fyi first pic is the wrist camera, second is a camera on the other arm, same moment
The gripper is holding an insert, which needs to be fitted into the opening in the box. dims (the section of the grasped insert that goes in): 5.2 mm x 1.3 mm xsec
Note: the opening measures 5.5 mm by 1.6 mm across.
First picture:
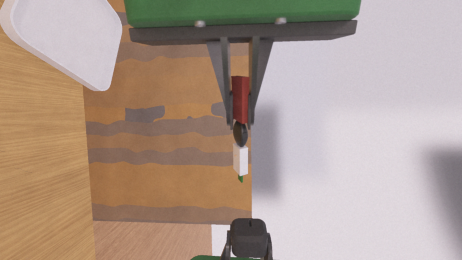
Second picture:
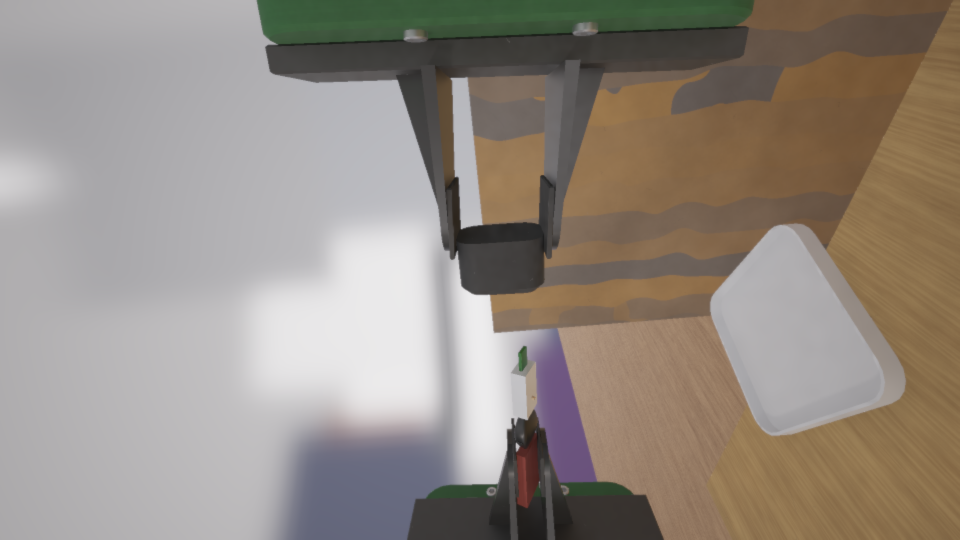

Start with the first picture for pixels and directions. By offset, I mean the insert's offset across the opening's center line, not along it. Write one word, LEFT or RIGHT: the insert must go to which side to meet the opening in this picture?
RIGHT
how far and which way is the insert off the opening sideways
6.7 mm left
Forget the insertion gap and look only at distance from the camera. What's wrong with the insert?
Too far from the camera.
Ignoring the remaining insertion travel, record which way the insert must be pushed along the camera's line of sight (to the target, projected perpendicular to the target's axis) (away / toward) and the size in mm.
Toward, 6.4 mm
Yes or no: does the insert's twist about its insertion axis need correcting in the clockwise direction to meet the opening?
Yes
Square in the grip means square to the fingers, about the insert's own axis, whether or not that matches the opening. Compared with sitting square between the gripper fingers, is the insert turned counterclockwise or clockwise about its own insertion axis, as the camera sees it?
Counterclockwise
